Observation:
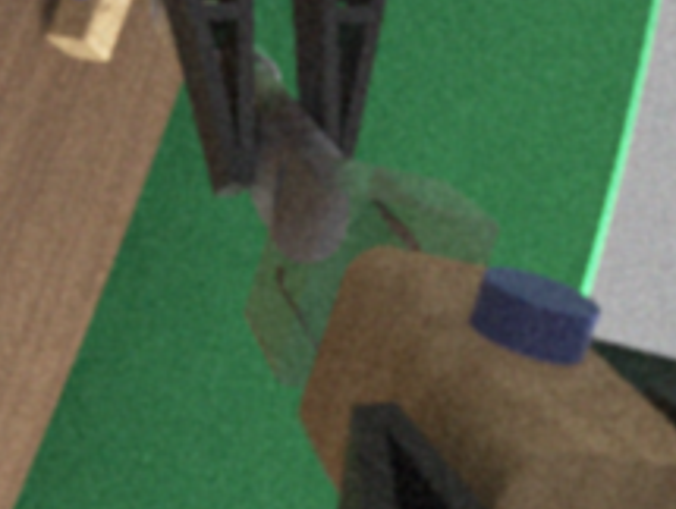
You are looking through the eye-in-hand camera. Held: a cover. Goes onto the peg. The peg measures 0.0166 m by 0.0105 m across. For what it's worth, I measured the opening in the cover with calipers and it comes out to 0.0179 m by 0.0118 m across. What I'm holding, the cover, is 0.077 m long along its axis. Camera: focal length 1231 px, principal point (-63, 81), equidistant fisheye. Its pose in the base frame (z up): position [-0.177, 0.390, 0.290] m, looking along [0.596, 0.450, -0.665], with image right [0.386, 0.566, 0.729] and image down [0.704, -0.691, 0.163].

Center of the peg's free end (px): (311, 205)
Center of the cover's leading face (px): (328, 246)
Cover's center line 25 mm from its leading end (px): (386, 320)
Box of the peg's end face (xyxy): [271, 146, 350, 262]
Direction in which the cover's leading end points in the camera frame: [0.05, -0.19, 0.98]
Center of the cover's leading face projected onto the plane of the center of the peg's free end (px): (310, 217)
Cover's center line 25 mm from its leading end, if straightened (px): (379, 328)
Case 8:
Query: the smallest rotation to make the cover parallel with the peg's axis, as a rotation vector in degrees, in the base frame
[2, 0, 2]
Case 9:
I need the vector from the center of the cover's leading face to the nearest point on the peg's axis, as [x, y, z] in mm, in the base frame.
[-1.4, 0.9, -0.1]
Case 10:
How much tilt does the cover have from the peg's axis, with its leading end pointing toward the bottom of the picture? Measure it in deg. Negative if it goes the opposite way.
2
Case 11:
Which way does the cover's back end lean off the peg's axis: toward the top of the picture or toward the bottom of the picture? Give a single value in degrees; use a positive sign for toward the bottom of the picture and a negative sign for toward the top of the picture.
-2
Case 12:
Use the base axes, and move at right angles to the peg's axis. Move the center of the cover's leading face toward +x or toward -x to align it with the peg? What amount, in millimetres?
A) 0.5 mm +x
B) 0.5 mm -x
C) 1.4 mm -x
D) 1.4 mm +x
C
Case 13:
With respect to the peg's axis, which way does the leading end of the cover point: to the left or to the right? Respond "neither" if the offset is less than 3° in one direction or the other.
neither
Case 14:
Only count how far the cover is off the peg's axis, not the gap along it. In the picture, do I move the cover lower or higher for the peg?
Move it higher in the picture.
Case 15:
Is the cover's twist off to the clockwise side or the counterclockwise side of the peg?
clockwise
